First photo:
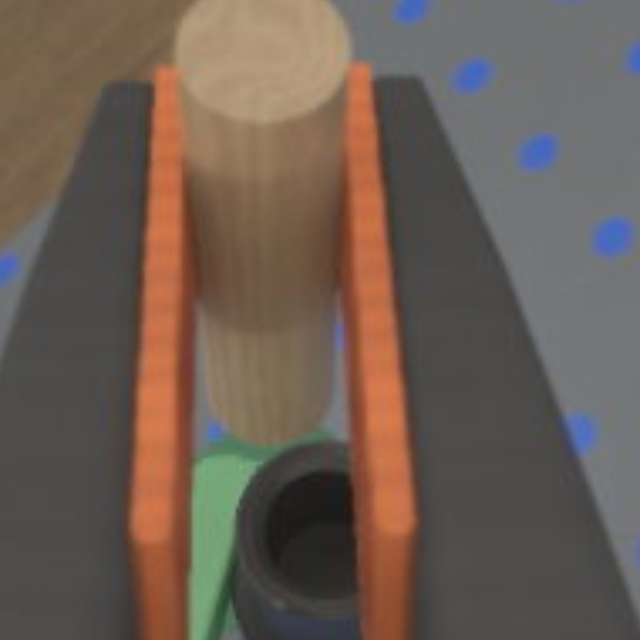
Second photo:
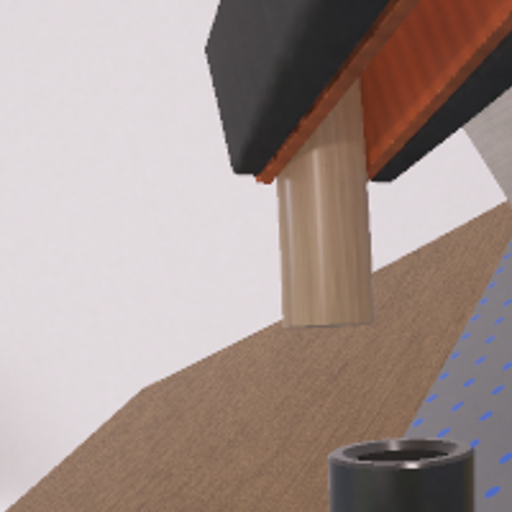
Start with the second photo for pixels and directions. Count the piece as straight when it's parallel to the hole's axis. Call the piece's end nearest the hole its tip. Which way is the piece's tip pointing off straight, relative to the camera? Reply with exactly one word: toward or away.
toward

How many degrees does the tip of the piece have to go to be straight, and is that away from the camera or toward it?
5°, away from the camera

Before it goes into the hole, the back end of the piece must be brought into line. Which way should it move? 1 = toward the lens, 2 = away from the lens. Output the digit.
1

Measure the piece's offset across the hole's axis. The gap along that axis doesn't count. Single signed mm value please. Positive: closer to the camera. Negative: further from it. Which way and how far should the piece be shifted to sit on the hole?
4

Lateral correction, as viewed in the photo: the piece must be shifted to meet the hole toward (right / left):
Right

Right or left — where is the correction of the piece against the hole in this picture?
Right
